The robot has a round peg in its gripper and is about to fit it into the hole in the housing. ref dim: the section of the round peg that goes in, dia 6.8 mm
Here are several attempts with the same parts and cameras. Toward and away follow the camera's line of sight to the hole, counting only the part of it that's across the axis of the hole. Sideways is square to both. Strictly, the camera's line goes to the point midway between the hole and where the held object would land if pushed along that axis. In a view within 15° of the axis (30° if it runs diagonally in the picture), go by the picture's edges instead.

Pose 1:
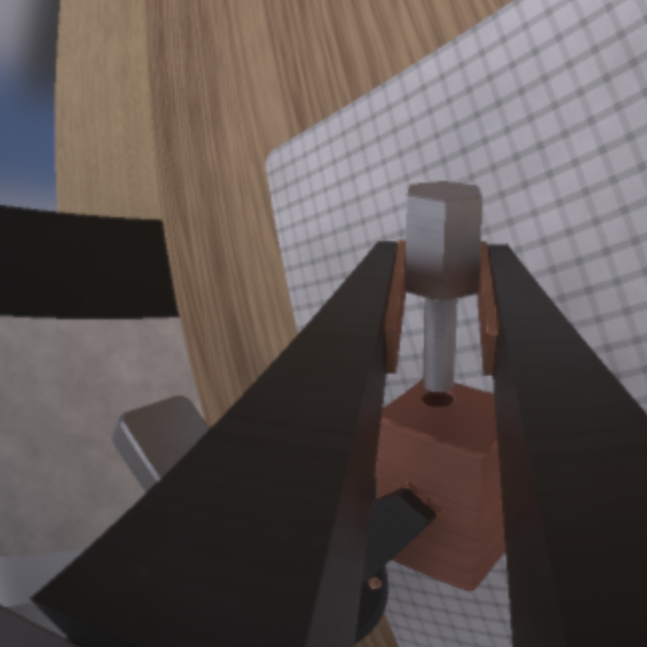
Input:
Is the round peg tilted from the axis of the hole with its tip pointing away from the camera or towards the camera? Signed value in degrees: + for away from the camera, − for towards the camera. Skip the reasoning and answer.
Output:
0
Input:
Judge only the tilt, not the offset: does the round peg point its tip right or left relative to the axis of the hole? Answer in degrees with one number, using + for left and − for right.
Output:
0
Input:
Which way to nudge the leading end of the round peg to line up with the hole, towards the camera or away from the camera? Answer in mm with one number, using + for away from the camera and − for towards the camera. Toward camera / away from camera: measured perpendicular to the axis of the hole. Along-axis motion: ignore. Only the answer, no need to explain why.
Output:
+5.1
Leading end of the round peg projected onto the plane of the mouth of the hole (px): (437, 409)
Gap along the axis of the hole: 6.9 mm

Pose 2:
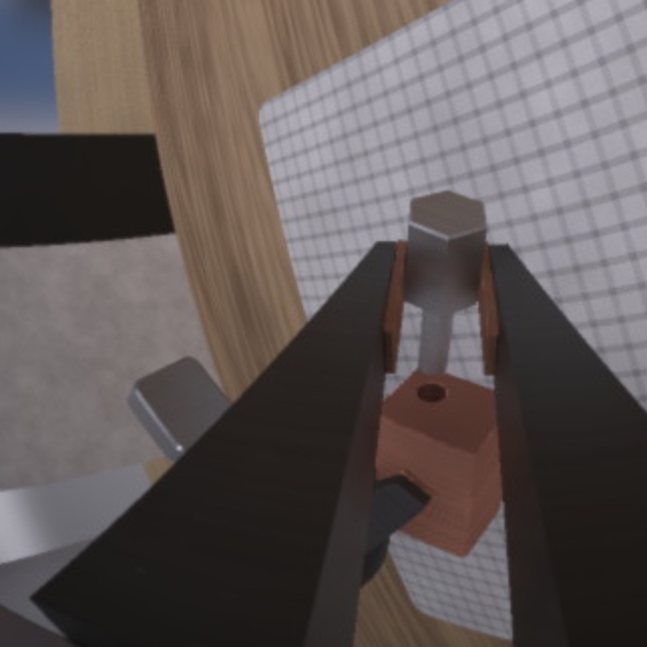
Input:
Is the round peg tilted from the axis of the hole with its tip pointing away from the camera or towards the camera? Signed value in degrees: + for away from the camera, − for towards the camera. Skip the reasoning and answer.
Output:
+9
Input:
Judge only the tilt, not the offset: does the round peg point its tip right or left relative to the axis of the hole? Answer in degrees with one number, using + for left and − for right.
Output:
+3
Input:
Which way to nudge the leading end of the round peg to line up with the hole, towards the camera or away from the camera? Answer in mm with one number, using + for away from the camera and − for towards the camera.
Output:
+2.0
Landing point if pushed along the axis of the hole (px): (431, 396)
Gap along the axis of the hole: 11.0 mm

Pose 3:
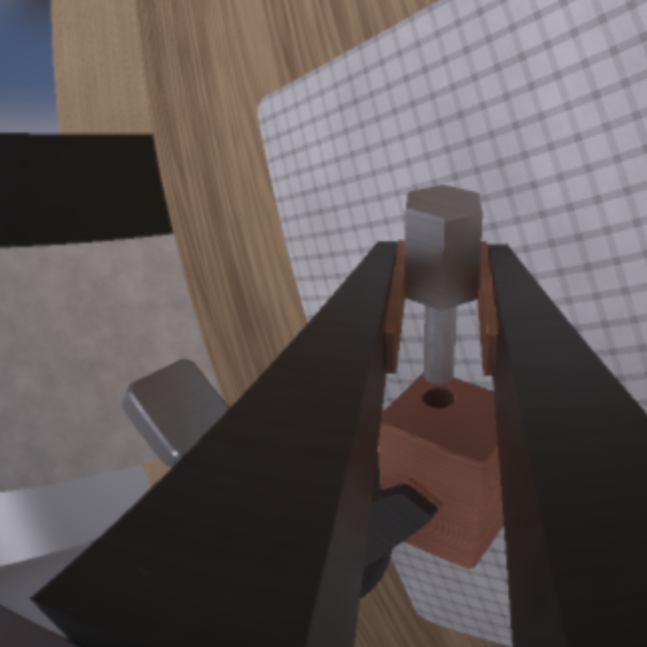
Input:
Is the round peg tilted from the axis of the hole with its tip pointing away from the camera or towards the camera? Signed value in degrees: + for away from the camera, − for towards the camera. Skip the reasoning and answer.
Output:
0
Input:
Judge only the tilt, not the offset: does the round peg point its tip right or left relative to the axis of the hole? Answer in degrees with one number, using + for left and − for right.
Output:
0
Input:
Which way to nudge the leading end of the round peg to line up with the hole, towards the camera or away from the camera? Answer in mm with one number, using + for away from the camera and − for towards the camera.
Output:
0.0
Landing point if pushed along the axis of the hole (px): (438, 397)
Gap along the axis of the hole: 7.0 mm

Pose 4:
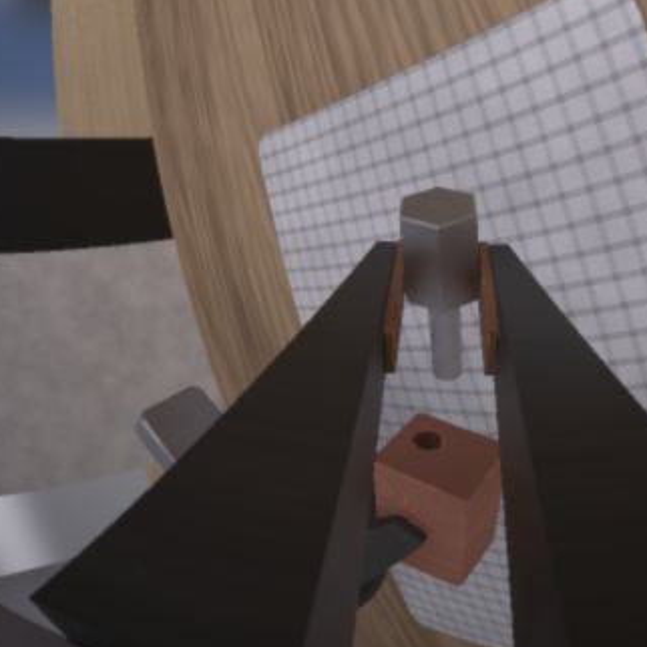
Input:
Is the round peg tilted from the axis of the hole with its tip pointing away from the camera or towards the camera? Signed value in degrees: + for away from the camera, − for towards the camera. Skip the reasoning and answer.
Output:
+3
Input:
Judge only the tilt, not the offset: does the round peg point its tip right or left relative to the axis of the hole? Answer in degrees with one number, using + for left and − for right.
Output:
-4
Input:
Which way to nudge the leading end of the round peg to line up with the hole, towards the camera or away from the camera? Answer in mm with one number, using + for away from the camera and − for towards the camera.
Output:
+3.1
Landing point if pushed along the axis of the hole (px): (444, 447)
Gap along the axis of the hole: 29.3 mm

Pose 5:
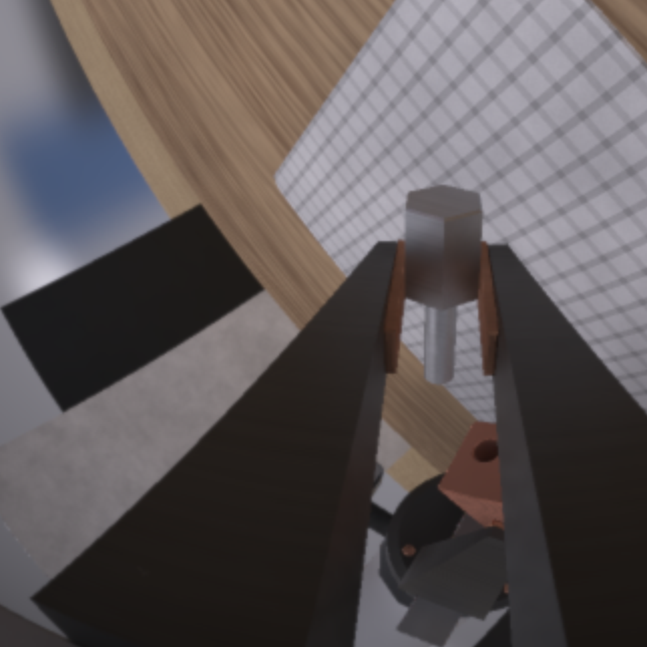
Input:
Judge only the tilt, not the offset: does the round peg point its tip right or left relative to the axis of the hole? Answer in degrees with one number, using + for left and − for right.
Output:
+27
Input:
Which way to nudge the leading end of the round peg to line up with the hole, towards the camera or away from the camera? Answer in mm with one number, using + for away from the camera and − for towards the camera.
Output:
-3.5
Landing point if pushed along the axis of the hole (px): (488, 436)
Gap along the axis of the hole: 30.4 mm

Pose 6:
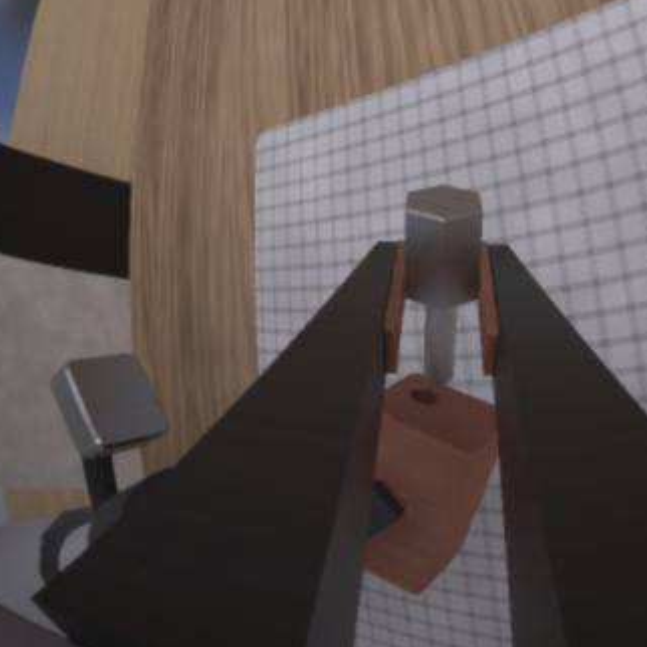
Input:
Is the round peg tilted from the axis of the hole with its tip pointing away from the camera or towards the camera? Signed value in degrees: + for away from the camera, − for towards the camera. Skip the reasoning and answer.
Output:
+14
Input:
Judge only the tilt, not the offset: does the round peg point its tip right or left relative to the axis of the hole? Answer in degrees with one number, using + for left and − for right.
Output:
-10
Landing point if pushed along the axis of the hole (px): (432, 396)
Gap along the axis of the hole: 6.0 mm

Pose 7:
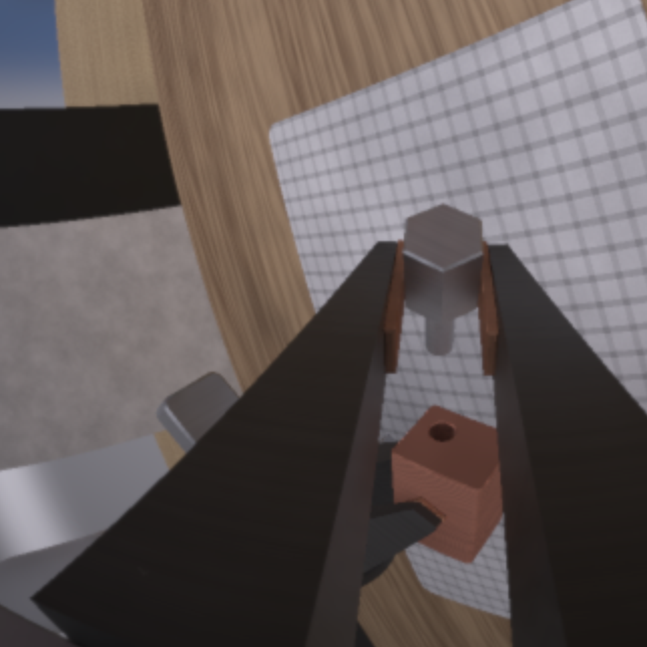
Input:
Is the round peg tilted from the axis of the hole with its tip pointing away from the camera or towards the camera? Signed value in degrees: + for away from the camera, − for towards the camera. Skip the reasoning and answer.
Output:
+19
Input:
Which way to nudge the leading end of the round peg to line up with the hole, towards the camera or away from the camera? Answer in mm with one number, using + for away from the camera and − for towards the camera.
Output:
-0.1
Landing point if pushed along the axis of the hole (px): (436, 430)
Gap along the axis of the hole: 37.0 mm
